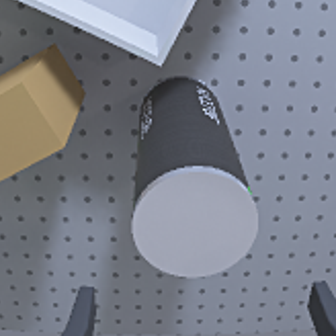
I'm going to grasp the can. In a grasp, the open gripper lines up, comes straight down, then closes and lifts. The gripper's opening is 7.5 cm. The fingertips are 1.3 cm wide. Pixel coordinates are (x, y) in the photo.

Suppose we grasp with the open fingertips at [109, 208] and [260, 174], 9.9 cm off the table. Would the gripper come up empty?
No
